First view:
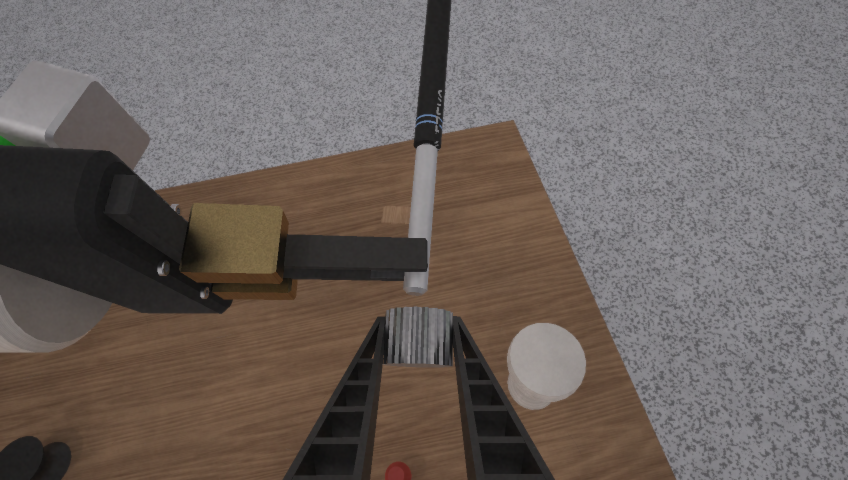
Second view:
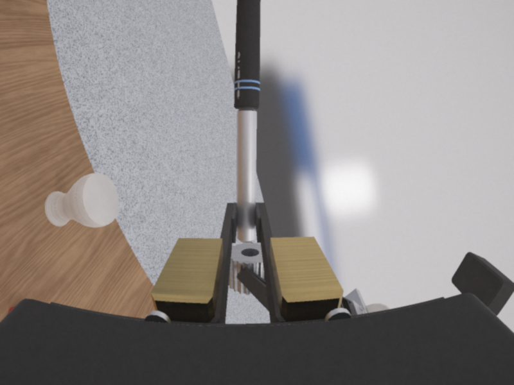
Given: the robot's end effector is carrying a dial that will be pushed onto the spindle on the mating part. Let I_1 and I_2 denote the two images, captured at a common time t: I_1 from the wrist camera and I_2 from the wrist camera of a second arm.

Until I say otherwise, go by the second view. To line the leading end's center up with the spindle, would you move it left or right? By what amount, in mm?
left, 2.0 mm
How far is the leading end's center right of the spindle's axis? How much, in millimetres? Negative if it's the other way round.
2.0
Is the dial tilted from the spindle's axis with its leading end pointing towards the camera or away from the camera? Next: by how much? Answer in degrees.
towards, 3 degrees
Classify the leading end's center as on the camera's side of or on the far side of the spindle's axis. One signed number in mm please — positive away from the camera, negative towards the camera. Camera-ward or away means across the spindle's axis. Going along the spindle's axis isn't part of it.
2.1
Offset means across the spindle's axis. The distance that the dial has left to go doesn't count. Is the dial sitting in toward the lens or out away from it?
out
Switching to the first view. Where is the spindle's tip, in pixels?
(414, 293)
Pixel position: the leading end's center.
(419, 312)
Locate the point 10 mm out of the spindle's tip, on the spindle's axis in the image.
(412, 321)
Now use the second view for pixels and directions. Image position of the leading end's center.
(250, 252)
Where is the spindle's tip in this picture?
(246, 240)
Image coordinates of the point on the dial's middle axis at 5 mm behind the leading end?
(250, 261)
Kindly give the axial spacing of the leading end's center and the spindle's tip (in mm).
7.1 mm
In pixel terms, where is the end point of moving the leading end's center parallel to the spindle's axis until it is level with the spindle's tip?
(250, 239)
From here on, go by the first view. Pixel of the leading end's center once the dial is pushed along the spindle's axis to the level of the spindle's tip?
(420, 293)
